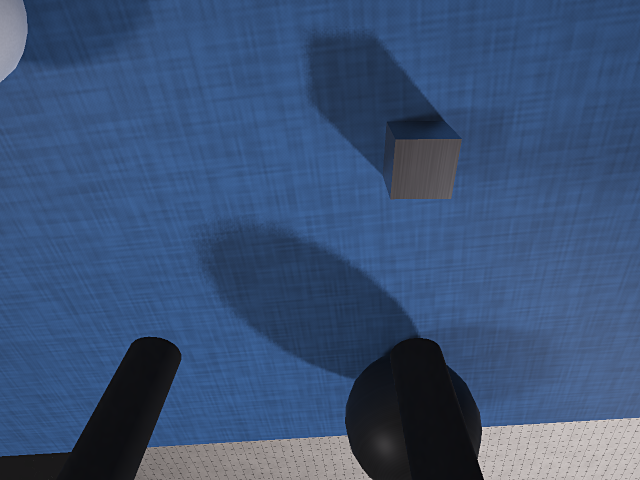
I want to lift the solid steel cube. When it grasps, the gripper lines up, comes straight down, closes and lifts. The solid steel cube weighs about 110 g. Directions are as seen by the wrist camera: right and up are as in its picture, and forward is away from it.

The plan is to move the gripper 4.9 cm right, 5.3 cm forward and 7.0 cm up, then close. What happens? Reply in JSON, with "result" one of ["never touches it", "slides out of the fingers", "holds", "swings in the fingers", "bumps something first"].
{"result": "holds"}
